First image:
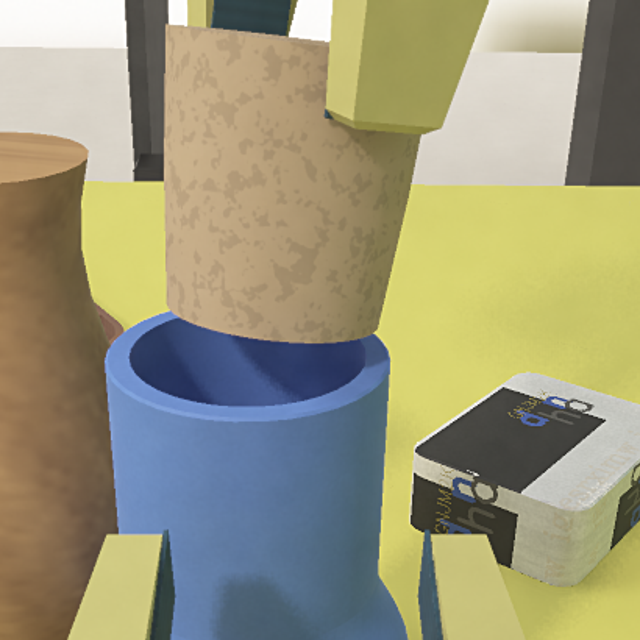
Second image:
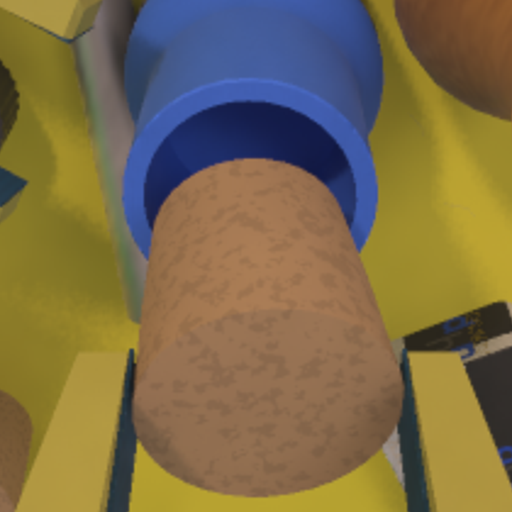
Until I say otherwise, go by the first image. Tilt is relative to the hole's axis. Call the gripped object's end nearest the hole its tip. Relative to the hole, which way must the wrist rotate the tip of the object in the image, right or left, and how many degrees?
Right, 6 degrees

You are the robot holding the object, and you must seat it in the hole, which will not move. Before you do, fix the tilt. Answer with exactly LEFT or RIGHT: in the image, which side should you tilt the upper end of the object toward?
LEFT

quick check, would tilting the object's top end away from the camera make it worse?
yes

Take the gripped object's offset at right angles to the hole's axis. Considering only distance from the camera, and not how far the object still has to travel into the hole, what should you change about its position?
Move it closer to the camera

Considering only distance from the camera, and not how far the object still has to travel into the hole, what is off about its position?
It is too far from the camera

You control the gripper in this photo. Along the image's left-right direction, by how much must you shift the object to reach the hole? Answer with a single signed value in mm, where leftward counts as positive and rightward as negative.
+3 mm

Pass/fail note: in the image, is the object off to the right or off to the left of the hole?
Off to the right

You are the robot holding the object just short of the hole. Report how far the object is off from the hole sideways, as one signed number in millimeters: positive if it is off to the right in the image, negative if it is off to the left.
+3 mm
